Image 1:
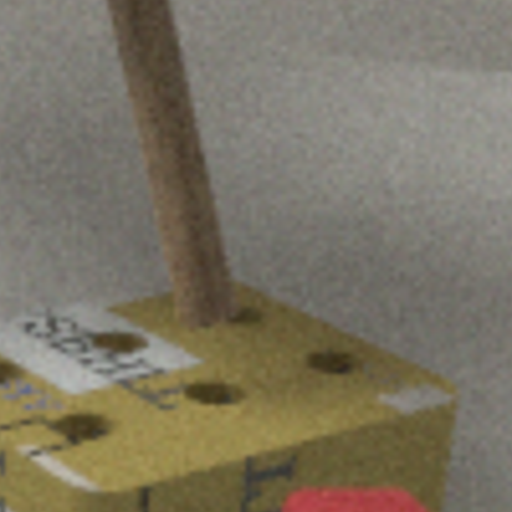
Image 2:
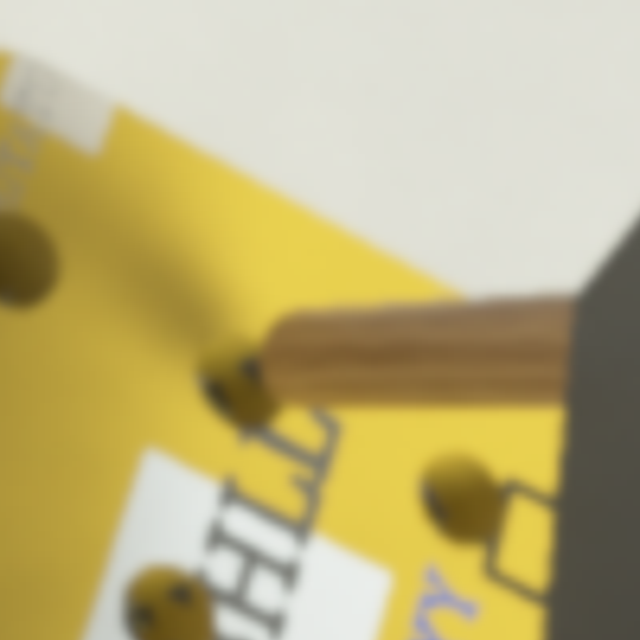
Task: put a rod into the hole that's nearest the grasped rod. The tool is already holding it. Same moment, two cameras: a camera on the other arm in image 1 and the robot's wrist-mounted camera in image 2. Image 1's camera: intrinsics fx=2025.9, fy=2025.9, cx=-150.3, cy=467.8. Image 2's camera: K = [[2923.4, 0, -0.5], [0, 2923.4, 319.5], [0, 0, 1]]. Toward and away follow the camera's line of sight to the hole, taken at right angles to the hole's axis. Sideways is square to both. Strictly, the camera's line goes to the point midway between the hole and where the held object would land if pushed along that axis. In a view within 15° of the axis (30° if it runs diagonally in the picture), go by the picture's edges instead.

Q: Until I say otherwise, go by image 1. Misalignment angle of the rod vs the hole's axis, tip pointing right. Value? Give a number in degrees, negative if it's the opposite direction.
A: 17
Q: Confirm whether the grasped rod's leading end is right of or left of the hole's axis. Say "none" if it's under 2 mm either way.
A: none
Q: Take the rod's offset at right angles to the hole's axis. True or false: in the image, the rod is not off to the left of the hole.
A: False
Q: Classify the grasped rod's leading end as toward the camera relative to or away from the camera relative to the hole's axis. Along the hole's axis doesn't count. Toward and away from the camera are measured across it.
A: away
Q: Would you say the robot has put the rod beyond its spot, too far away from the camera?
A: Yes
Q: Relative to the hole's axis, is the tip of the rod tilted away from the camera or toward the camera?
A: toward
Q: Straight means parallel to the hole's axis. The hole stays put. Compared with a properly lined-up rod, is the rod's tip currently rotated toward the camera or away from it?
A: The tip is rotated 9° toward the camera.
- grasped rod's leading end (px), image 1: (210, 321)
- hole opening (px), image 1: (214, 393)
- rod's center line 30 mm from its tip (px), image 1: (157, 85)
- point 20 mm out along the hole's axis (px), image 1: (226, 243)
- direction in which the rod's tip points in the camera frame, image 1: [0.26, 0.94, 0.23]
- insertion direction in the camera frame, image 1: [0.00, 0.90, 0.43]
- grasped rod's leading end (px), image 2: (302, 359)
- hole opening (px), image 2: (242, 382)
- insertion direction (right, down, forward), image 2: [-0.41, 0.34, 0.84]
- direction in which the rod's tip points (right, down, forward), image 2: [-0.41, 0.03, 0.91]
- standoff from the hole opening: 9.3 mm
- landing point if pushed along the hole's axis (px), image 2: (239, 400)
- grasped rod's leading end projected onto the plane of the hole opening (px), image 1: (204, 389)
